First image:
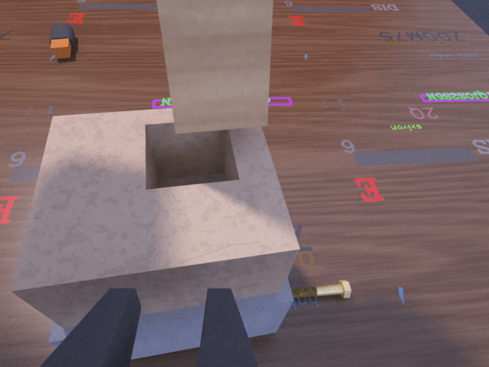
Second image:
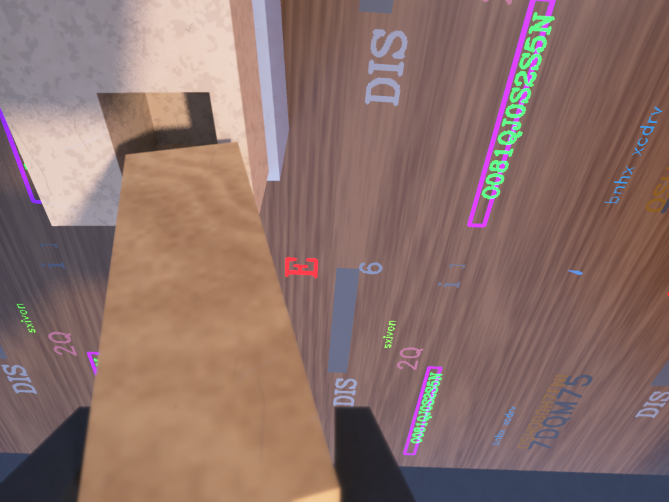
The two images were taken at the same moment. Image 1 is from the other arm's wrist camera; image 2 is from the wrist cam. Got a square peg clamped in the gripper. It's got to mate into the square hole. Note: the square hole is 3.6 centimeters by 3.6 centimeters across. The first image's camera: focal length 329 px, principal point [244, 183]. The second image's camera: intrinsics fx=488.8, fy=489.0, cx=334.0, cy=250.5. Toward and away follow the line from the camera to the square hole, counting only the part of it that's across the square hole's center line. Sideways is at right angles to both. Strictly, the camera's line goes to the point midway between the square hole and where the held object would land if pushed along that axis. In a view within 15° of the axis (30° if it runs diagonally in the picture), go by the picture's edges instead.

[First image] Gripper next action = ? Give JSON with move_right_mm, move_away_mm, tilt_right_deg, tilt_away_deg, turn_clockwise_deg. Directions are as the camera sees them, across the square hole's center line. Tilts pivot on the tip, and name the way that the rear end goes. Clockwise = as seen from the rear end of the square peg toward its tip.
{"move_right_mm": -12.0, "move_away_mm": -10.7, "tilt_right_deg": 2, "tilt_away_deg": -16, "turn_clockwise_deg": 0}
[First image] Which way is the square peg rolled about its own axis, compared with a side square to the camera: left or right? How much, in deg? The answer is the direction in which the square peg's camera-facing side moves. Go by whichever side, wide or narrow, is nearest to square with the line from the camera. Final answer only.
6° right
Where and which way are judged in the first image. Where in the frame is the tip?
[216, 110]
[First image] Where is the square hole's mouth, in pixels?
[189, 150]
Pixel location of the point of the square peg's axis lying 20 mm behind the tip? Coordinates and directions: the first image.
[214, 61]
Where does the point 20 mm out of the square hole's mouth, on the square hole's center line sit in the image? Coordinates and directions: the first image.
[186, 113]
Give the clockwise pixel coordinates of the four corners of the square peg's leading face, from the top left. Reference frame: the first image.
[173, 97], [249, 91], [267, 125], [175, 134]
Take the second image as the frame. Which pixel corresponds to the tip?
[192, 195]
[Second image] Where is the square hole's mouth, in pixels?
[165, 144]
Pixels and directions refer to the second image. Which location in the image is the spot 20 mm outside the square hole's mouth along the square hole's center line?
[147, 173]
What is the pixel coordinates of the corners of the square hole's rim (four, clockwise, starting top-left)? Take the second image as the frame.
[96, 92], [209, 92], [225, 190], [126, 190]
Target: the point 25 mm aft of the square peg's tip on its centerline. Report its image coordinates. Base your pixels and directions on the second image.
[196, 236]
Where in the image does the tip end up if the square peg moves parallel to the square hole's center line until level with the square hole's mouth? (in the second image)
[200, 177]
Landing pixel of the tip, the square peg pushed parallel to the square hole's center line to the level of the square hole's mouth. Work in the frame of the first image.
[216, 131]
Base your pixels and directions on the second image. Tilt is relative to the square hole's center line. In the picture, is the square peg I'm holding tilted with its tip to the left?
Yes
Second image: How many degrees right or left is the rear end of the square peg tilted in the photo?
13° right.
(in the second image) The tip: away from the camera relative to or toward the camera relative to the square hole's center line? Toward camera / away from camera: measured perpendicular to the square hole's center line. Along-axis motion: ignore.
away
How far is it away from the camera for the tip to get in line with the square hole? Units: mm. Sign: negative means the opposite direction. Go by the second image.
-5
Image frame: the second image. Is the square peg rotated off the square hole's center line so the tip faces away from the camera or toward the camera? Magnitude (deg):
10° away
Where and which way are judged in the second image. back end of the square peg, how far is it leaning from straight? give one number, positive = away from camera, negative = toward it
-10°
